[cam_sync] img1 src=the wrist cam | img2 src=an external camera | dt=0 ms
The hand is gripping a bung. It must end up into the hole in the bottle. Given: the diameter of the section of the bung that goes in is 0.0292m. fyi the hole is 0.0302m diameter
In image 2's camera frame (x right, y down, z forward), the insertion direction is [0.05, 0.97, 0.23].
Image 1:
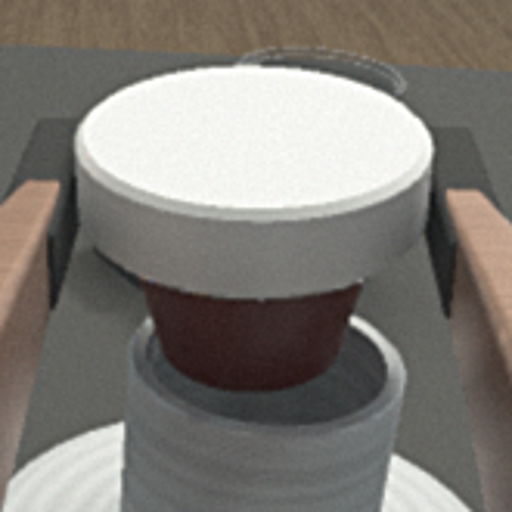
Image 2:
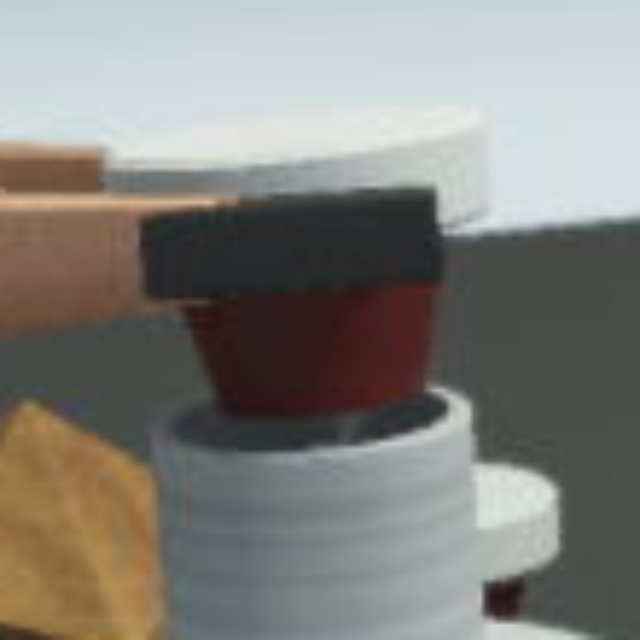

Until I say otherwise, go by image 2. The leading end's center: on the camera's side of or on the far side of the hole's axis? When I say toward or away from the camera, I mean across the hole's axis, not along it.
Far side

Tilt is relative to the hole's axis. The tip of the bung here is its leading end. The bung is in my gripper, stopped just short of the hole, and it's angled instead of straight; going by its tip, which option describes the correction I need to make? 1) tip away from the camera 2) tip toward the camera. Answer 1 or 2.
1

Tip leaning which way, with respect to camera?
Toward the camera.

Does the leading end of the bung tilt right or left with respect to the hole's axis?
Right

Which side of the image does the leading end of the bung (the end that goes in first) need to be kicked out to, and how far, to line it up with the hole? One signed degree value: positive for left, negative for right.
3°

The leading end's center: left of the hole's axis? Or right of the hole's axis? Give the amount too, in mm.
Right, 1.6 mm

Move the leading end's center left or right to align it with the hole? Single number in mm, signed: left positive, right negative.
1.6

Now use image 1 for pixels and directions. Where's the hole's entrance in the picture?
[267, 357]

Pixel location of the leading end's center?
[250, 341]

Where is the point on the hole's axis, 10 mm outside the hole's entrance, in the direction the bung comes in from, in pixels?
[275, 286]

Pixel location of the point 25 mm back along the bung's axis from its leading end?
[253, 159]

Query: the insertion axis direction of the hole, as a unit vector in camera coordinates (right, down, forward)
[-0.10, 0.92, 0.39]

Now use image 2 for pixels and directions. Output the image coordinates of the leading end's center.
[323, 399]

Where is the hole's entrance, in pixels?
[310, 416]

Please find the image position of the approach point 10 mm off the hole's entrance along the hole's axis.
[304, 324]

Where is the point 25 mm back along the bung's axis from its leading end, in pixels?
[296, 167]

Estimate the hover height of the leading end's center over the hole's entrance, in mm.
1.1 mm

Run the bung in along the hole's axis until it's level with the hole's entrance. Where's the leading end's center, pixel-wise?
[324, 409]

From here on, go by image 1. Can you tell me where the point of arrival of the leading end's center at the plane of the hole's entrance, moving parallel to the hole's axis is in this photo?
[249, 348]
